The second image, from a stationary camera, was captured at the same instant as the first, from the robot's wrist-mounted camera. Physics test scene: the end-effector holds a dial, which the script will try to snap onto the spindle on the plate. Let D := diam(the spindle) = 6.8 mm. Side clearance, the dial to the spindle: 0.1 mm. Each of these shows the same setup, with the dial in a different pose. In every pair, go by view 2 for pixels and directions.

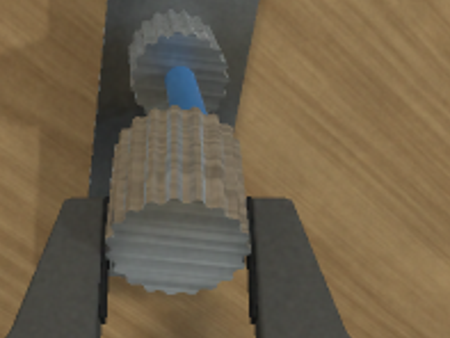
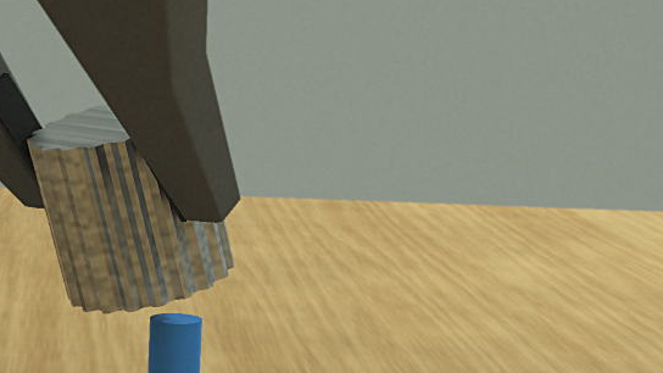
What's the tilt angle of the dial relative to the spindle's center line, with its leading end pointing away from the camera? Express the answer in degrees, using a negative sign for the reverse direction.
+9

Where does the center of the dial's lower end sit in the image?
(151, 279)

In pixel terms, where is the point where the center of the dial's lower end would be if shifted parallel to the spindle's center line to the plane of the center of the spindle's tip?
(150, 315)

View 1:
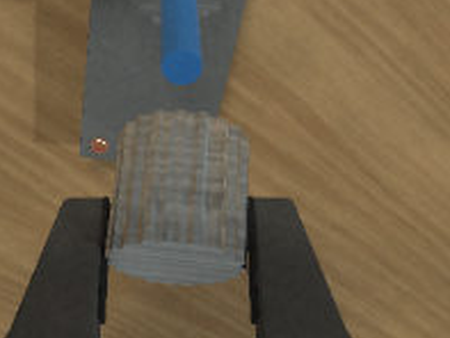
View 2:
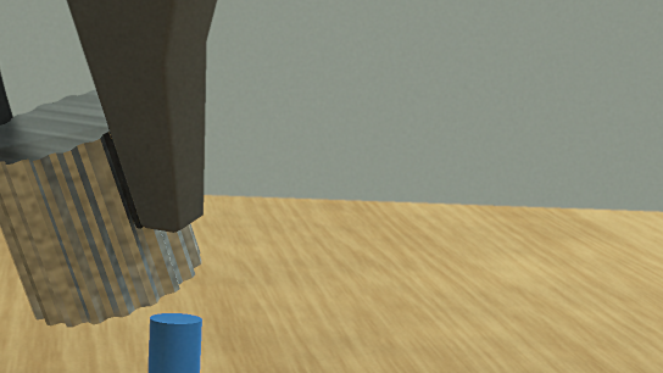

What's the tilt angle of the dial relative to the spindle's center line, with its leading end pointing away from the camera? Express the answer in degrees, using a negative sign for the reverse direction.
+13

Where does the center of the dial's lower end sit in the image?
(116, 282)

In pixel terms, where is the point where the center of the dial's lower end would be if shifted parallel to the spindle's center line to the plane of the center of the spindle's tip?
(115, 329)

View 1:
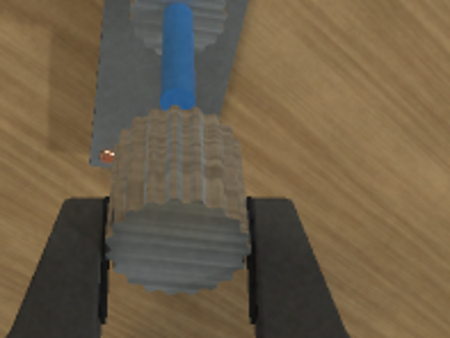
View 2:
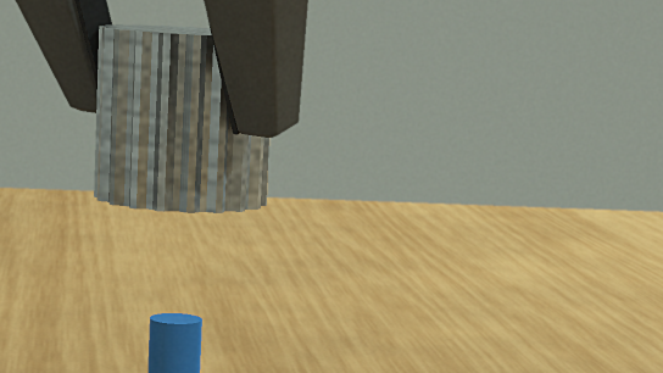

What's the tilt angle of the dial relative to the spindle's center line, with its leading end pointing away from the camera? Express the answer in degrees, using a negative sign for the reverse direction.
0

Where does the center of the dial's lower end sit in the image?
(180, 200)

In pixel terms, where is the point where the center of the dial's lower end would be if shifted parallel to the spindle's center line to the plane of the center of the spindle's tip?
(176, 318)

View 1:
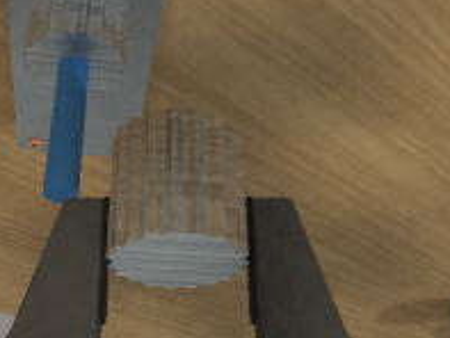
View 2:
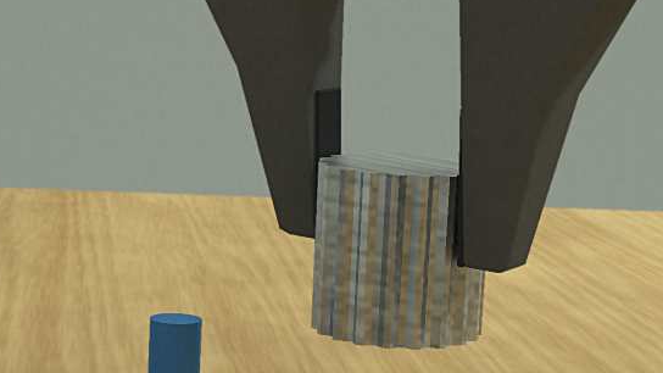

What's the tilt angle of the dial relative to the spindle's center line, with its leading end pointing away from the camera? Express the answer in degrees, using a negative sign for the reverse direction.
+1

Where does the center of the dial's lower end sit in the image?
(395, 329)

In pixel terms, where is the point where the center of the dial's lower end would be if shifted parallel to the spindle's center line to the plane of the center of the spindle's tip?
(395, 331)
